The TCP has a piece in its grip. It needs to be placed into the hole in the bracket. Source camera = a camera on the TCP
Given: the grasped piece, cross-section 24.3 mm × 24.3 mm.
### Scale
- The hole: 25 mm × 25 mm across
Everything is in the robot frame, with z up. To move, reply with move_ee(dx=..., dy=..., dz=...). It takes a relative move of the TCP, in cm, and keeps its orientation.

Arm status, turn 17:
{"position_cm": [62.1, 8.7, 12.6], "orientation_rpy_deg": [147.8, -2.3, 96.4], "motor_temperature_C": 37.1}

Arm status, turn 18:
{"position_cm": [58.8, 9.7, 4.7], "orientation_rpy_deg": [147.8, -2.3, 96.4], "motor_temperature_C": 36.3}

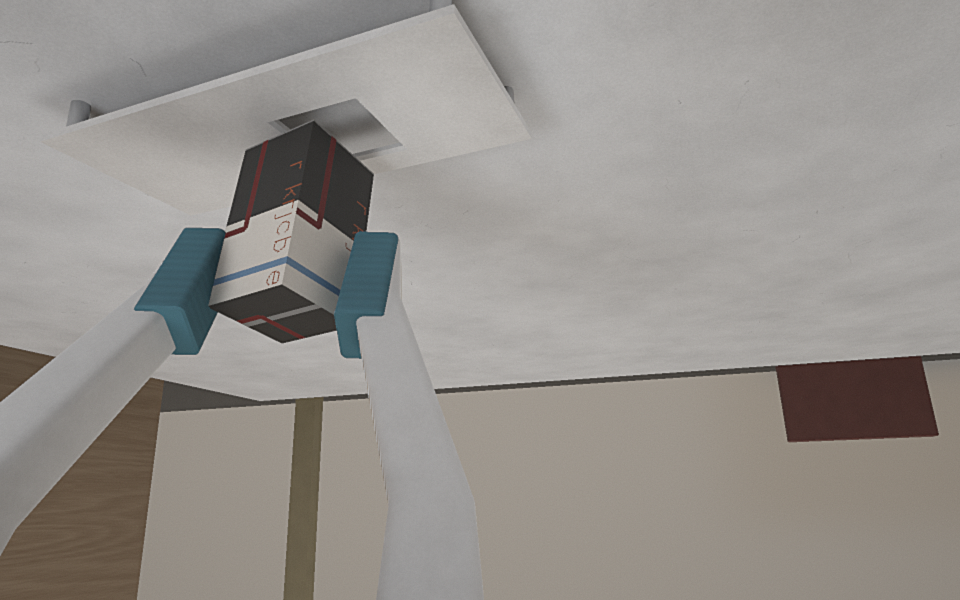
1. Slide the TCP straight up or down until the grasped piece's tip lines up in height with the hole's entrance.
move_ee(dx=0.0, dy=0.0, dz=-0.6)
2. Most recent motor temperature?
36.3 C
